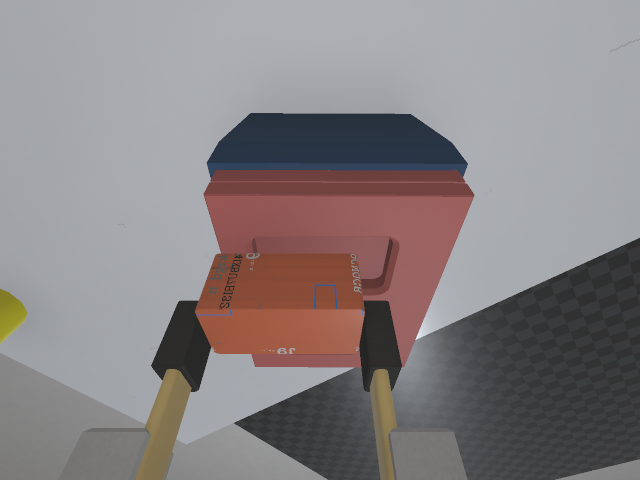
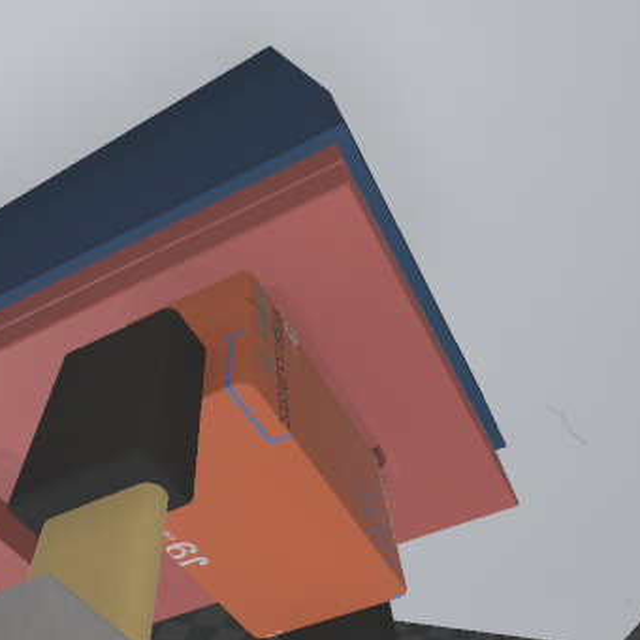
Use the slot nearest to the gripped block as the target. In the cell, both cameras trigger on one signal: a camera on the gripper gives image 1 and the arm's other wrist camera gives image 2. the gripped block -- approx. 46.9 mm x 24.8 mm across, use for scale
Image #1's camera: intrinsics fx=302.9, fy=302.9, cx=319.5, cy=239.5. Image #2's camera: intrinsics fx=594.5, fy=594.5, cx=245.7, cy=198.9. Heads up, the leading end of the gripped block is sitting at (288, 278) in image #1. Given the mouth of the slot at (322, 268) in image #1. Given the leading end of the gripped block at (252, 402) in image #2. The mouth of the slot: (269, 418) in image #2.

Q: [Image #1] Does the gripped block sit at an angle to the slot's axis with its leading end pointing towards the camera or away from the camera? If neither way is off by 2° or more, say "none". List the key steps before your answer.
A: Leading end at (288, 278)
20 mm back along its center line: (283, 328)
If it were straight, that would be at (283, 328)
The difference has a component of 0.0 px away from the camera
At about 1.81 px/mm, that's 0.0 / 1.81 = 0.0 mm
Its tail end leans asin(0.0 / 20) = 0° that way
Answer: none
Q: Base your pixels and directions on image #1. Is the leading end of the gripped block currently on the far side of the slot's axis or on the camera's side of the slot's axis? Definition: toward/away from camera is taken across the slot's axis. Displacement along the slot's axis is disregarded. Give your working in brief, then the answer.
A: Image #1: leading end at (288, 278), slot at (322, 268)
Image #2: leading end at (252, 402), slot at (269, 418)
Let g be the gap along the axis, d the offset away from image #1's camera, and s the offset to the right in image #1
s ≈ -12.0 mm
In image #1 it looks 3.4 mm out along the axis: 0.73 g + 0.68 d + 0.05 s = 3.4
In image #2 it looks -2.6 mm across the axis (right is positive): -0.92 d + 0.39 s = -2.6
Solving: g = 7.6 mm, d = -2.3 mm
Answer: Camera's side
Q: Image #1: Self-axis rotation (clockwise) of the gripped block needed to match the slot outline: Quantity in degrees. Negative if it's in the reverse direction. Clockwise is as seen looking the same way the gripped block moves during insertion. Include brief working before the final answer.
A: Across its leading end, its midline runs from (222, 278) to (355, 278)
Matched to the slot, that would run from (221, 278) to (355, 278)
So it's rolled about 0°
Answer: 0
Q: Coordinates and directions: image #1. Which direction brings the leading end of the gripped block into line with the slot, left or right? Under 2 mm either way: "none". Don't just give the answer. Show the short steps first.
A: Leading end at (288, 278), slot at (322, 268)
Gap along the axis ≈ 7.5 mm
Pushed straight in, it lands at (290, 262)
Its miss has a component of 32.2 px left
Scale that way ≈ 2.68 px/mm
Offset = 32.2 / 2.68 = 12.0 mm
Answer: Right
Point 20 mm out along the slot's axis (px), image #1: (322, 313)
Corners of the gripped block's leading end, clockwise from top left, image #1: (213, 253), (358, 253), (352, 299), (229, 299)
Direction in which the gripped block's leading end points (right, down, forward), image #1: [0.00, -0.67, 0.74]
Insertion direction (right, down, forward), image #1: [0.00, -0.67, 0.74]
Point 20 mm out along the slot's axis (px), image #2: (273, 521)
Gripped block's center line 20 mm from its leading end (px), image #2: (254, 518)
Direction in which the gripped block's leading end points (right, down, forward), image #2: [0.00, -0.46, 0.89]
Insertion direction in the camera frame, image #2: [0.00, -0.46, 0.89]
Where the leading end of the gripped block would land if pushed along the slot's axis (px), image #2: (252, 369)
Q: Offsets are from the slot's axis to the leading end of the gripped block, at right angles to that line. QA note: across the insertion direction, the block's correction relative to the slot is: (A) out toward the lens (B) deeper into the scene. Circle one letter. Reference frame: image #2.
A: B
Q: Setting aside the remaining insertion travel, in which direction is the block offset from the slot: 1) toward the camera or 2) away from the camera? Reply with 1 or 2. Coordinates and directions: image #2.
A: 1
